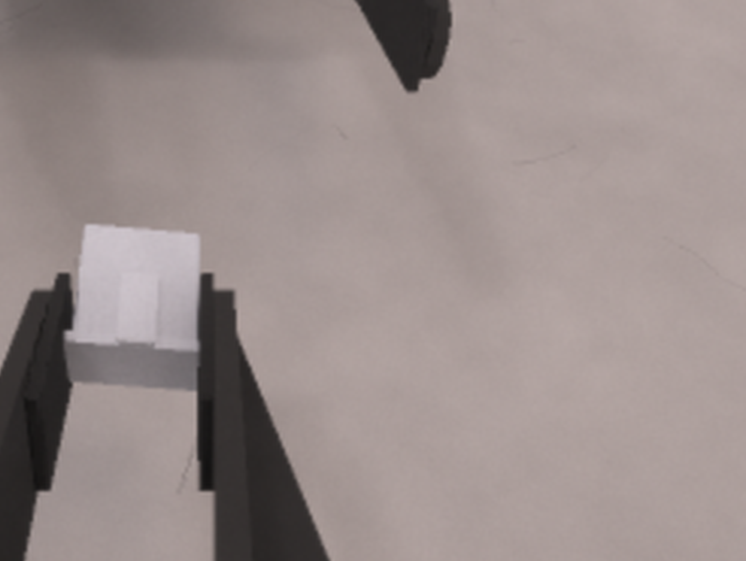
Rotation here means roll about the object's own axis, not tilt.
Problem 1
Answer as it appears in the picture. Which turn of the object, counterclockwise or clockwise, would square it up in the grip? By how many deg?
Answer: 7° counterclockwise
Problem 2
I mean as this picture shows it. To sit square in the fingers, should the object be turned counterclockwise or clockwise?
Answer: Counterclockwise
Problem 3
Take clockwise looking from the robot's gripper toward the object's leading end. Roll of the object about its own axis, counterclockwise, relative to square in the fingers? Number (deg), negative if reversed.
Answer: -7
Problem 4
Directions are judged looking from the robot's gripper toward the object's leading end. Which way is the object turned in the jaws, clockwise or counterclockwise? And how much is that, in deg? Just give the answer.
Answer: 7° clockwise
